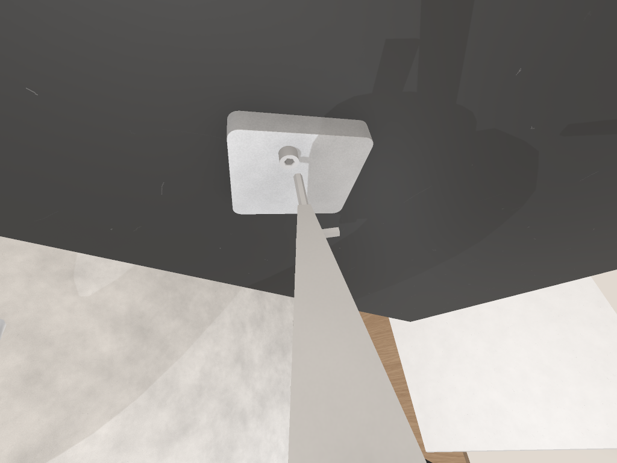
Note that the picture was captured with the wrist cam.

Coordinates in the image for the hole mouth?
(289, 162)
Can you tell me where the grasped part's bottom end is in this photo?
(297, 175)
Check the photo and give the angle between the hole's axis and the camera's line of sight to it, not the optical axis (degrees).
46
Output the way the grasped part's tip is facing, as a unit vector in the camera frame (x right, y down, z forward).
[-0.18, -0.82, 0.55]
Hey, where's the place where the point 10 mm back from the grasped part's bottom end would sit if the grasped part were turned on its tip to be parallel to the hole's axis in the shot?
(300, 192)
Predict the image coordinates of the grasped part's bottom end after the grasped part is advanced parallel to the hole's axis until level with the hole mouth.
(296, 166)
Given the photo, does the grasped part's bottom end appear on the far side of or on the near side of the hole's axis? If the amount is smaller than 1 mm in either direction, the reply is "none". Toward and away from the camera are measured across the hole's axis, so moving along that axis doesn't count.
Far side
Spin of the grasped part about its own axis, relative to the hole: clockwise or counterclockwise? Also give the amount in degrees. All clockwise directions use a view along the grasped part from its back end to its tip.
Hard to tell from this view: probably between 3° counterclockwise and 40° counterclockwise. I'd look again from closer, or from another side.
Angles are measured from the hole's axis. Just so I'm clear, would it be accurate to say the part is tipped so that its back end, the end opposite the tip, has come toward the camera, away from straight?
Yes
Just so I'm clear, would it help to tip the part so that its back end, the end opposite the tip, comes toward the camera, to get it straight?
No
